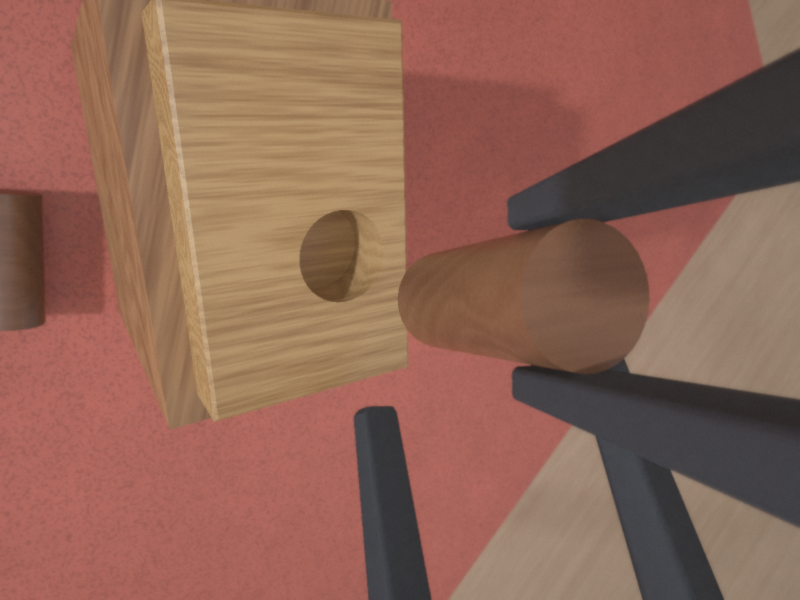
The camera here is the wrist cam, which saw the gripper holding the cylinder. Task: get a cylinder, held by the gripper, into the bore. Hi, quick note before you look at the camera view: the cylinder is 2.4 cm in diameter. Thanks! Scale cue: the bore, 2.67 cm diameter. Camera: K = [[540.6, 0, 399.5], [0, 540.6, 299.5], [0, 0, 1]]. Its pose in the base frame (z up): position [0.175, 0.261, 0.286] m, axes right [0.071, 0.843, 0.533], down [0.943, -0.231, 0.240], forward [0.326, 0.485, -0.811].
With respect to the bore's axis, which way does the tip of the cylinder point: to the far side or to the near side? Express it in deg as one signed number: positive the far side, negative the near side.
18

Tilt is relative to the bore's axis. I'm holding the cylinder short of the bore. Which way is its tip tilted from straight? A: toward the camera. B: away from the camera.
B

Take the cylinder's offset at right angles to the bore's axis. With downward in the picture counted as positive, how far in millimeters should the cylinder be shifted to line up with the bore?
-1 mm

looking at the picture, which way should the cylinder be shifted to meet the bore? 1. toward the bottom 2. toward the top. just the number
2

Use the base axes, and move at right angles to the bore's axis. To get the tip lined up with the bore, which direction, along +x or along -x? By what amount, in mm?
8 mm -x

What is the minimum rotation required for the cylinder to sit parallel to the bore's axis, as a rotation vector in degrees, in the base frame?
[-10, 17, 0]

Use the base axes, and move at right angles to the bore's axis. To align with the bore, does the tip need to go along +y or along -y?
-y

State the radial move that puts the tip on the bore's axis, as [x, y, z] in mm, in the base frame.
[-7.6, -11.1, 0.0]

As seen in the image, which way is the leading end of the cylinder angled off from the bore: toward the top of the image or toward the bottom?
bottom

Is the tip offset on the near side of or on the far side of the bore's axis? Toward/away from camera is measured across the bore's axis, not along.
far side

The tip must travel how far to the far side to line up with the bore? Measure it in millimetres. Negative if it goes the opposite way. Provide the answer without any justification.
-13

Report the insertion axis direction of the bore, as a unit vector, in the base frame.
[0.00, 0.00, -1.00]
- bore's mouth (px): [343, 256]
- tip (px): [442, 300]
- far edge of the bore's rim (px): [380, 271]
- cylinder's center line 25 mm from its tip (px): [491, 298]
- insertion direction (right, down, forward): [-0.53, -0.24, 0.81]
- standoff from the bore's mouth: 32 mm
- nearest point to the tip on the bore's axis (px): [403, 280]
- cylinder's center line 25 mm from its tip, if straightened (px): [512, 328]
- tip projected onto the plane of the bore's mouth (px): [379, 274]
